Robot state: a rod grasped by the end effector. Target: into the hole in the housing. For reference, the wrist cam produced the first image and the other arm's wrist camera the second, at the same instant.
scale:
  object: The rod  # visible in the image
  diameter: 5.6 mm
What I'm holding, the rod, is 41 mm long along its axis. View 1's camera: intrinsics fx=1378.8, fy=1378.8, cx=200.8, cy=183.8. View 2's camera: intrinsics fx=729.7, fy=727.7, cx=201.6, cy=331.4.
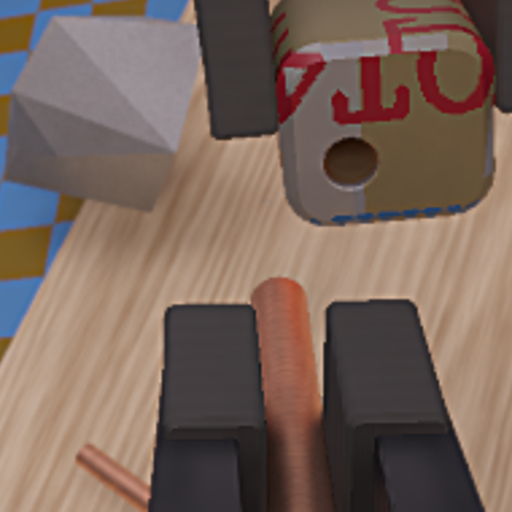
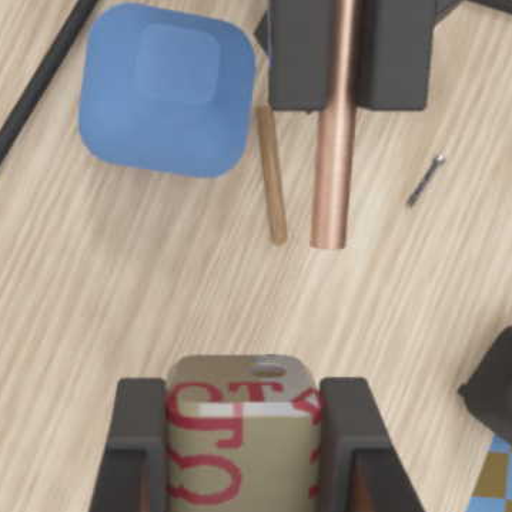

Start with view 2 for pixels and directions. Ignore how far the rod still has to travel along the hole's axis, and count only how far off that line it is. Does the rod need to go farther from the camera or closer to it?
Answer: Closer to the camera, by 6.5 mm.
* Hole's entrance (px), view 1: (350, 163)
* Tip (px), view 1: (278, 302)
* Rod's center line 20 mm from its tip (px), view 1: (290, 419)
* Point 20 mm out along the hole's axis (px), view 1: (373, 252)
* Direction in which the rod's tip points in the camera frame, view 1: [0.00, -0.41, 0.91]
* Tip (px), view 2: (327, 245)
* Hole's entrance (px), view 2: (267, 369)
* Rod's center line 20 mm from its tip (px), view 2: (337, 111)
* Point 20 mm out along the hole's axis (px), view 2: (271, 245)
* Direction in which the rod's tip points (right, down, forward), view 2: [-0.01, 0.94, 0.35]
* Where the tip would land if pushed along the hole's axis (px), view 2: (320, 357)
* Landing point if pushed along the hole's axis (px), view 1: (268, 214)
